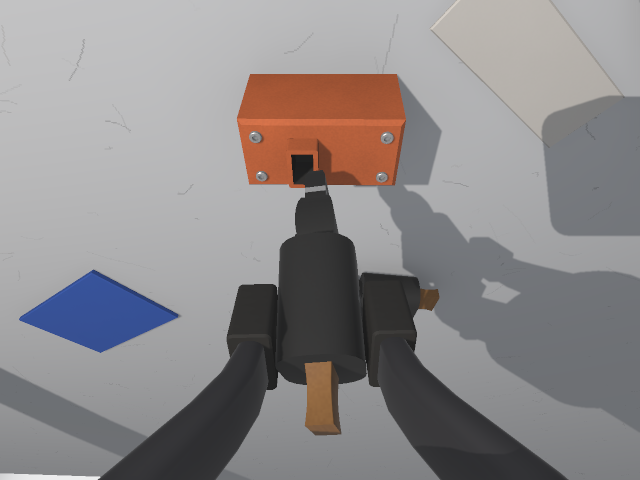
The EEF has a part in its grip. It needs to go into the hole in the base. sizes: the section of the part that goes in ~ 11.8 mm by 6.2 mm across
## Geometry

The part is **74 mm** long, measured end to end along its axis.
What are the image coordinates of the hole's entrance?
(302, 170)

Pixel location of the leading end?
(317, 179)

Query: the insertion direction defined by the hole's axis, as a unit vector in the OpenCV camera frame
[0.03, -0.75, 0.66]

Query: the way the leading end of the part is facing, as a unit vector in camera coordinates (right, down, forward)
[-0.02, -0.83, 0.55]

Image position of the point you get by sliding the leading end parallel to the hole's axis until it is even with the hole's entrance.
(317, 173)

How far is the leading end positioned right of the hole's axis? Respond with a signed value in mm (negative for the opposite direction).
5

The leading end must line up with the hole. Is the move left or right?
left

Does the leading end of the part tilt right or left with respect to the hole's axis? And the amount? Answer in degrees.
3° left

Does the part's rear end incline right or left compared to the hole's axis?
right

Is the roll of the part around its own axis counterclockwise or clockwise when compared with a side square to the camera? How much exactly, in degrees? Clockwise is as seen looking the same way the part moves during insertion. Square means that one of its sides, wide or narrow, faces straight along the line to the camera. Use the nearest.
8° counterclockwise

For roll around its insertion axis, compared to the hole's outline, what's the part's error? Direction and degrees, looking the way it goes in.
Counterclockwise 8°

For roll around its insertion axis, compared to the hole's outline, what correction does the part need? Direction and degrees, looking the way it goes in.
Clockwise 8°

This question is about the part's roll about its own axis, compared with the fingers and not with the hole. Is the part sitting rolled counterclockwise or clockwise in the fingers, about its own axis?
counterclockwise

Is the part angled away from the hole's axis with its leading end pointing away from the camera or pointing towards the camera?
towards

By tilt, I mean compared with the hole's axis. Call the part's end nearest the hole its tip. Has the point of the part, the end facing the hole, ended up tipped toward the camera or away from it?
Toward the camera
